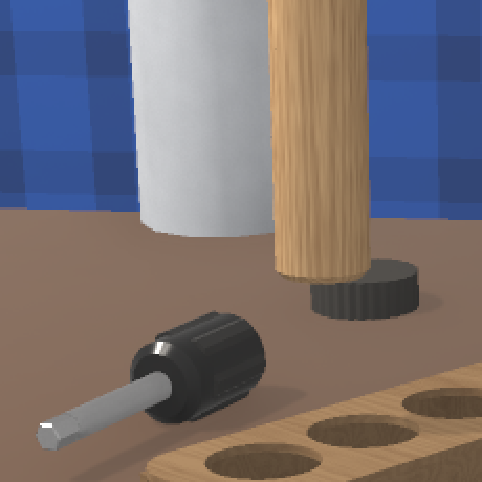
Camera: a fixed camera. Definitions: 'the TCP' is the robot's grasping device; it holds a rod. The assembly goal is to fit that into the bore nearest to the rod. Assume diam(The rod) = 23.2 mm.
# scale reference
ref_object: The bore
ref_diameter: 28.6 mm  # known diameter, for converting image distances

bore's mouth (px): (363, 430)
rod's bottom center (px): (323, 276)
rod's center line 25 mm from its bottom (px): (321, 173)
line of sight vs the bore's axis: 73°
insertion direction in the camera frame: [0.02, 0.93, 0.37]
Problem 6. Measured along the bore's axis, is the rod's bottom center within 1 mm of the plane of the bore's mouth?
no
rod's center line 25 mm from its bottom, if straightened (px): (319, 173)
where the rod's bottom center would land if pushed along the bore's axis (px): (328, 432)
